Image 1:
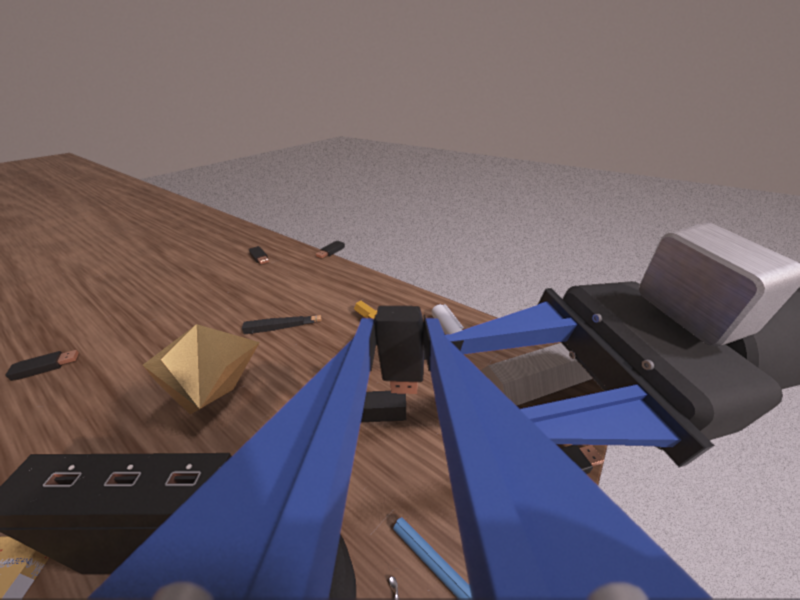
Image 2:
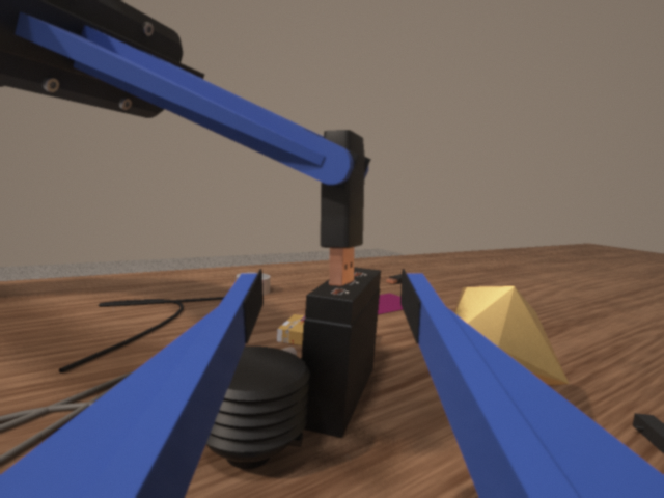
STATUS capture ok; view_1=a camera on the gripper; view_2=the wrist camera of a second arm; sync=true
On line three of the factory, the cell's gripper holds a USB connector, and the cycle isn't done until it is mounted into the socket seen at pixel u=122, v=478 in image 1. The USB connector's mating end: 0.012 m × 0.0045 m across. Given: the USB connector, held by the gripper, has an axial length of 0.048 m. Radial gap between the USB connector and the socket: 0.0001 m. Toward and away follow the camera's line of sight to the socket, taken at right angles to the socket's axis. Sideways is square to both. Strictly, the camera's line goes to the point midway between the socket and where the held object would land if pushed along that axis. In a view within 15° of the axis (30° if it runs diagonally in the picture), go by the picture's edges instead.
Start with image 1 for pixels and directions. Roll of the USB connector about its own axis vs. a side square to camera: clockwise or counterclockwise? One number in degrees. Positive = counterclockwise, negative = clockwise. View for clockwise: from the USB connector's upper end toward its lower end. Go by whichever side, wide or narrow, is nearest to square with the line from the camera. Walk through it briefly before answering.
Across its lower end, its midline runs from [391, 389] to [417, 390]
Square to the camera, that would run from [391, 390] to [417, 388]
So it's rolled about 9° clockwise
Answer: -9
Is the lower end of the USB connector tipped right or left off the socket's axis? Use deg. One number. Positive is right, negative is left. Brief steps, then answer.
Lower end at [404, 389]
30 mm back along its center line: [400, 345]
If it were straight, that would be at [404, 341]
The difference has a component of 5.2 px left
At about 2.23 px/mm, that's 5.2 / 2.23 = 2.3 mm
Its upper end leans asin(2.3 / 30) = 4° that way, so its lower end points right
Answer: 4
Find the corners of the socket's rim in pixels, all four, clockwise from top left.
[113, 473], [139, 473], [132, 484], [105, 484]
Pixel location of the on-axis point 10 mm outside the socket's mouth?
[110, 467]
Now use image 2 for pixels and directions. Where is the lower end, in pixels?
[341, 282]
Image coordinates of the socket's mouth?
[349, 282]
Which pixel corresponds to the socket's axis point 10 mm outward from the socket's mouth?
[350, 266]
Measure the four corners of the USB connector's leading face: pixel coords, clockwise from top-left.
[328, 285], [341, 279], [353, 280], [342, 286]
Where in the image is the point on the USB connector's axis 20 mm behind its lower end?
[342, 221]
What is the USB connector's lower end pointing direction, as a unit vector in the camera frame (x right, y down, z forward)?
[-0.02, 1.00, 0.09]
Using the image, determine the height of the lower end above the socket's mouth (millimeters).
29.0
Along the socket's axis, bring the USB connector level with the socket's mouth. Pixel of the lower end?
[335, 366]
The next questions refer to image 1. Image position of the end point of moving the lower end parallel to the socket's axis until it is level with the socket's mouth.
[404, 426]
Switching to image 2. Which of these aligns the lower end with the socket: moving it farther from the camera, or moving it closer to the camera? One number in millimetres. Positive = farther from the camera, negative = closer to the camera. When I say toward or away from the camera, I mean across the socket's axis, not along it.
130.7
